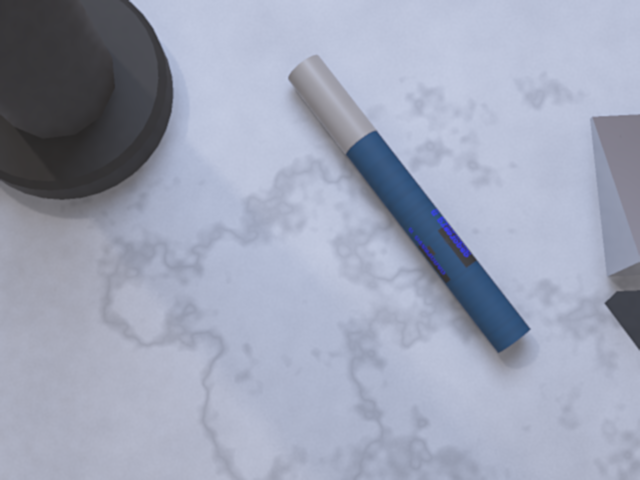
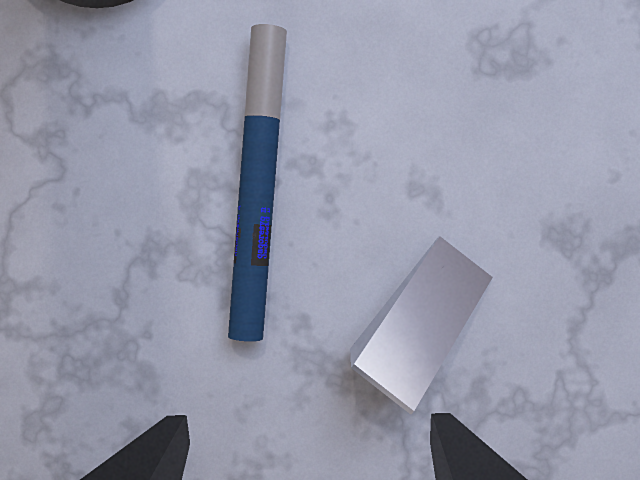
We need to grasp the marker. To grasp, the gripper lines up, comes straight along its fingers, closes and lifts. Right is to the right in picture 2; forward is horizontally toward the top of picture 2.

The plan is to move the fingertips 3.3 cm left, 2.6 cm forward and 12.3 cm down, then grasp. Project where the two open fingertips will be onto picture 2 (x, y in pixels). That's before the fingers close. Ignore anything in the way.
(182, 286) and (319, 284)

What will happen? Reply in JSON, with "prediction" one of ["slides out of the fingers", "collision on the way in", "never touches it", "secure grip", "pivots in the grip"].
{"prediction": "secure grip"}

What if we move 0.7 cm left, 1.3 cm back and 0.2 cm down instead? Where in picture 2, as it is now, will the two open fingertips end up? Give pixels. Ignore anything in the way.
(163, 476) and (401, 475)

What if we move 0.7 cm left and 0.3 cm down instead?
(164, 424) and (400, 422)

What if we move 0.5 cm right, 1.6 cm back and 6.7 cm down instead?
(246, 413) and (418, 411)
